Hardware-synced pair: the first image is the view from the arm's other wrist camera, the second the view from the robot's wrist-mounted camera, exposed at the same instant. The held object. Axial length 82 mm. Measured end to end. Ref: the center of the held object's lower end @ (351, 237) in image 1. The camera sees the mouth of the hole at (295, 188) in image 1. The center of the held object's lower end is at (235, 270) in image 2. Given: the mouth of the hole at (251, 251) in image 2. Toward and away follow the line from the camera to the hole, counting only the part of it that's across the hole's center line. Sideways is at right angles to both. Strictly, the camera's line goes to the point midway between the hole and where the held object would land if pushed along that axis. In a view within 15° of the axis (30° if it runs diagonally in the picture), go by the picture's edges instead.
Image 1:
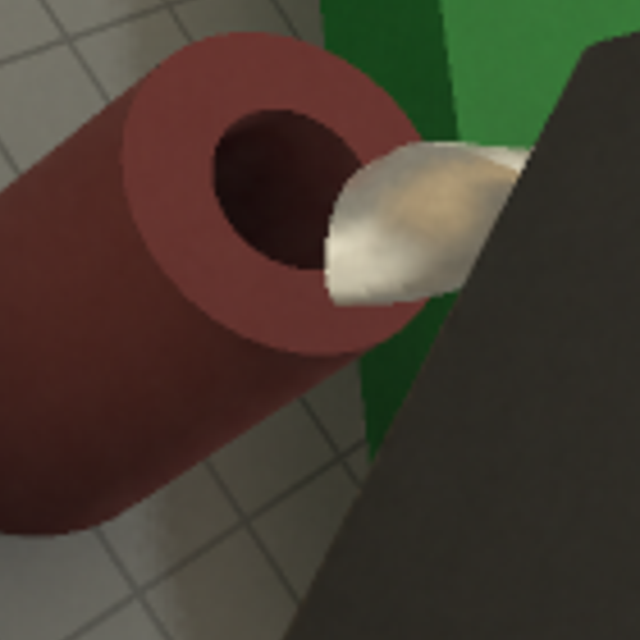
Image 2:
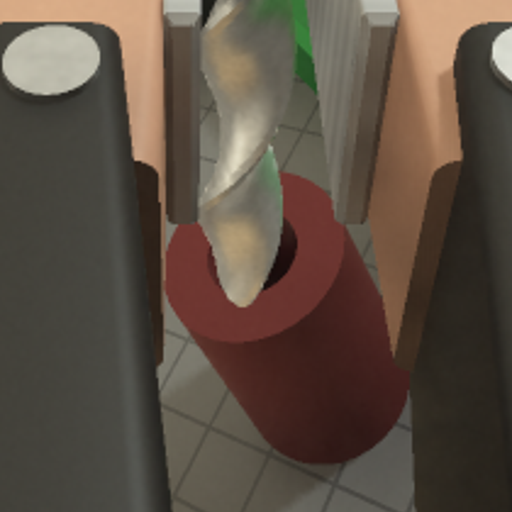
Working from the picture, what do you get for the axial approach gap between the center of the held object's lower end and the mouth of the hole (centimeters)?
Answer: 0.85 cm
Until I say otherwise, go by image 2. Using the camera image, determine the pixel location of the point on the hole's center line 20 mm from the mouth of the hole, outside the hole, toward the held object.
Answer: (186, 141)
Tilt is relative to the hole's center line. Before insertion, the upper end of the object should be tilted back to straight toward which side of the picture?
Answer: Left
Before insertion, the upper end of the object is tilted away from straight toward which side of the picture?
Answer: Right
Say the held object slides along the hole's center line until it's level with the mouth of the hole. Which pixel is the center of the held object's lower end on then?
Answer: (263, 314)
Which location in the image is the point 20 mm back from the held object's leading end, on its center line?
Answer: (242, 138)
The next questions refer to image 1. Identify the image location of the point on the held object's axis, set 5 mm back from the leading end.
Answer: (430, 217)
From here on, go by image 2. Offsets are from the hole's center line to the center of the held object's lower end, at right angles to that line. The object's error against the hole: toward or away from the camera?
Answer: Toward
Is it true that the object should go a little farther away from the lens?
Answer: Yes
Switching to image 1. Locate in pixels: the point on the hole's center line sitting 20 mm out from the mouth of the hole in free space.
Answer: (505, 34)
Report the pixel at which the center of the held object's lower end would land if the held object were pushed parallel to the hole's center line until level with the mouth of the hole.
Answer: (262, 300)
